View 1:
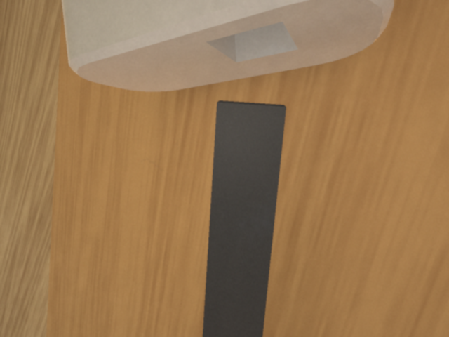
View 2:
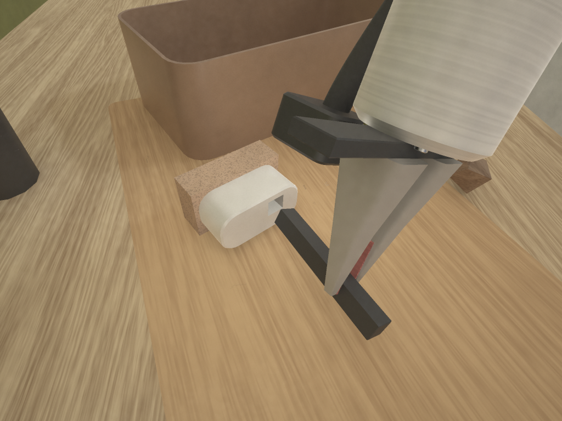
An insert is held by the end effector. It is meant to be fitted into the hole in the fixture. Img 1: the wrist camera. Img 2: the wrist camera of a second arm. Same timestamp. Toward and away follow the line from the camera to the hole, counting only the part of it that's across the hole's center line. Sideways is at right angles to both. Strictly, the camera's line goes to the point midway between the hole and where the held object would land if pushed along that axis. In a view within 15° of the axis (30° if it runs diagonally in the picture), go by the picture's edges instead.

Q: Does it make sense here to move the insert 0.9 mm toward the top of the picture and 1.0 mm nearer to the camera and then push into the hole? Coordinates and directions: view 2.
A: No. That move goes the wrong way. Tilt the insert's back end 7° toward the top of the picture and 4° further from the camera, pivoting on its tip. Twist it 24° anticlockwise, as seen from its back end. Move the insert 0.9 mm toward the top of the picture and 1.0 mm further from the camera. Then slide it straight in.
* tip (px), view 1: (249, 105)
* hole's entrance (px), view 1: (254, 45)
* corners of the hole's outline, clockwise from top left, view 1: (205, 41), (282, 21), (298, 49), (236, 62)
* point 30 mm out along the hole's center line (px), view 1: (262, 221)
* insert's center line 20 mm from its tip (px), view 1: (240, 217)
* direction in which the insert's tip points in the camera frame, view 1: [0.07, -0.99, -0.15]
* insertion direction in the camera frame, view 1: [-0.06, -0.99, -0.09]
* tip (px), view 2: (283, 214)
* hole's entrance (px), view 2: (275, 205)
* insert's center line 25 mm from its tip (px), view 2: (307, 243)
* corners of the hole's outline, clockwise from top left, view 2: (268, 202), (283, 194), (282, 207), (268, 216)
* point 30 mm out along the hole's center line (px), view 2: (308, 234)
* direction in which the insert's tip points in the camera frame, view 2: [-0.52, -0.63, 0.58]
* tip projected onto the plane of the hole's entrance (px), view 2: (274, 205)
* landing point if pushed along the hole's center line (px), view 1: (246, 46)
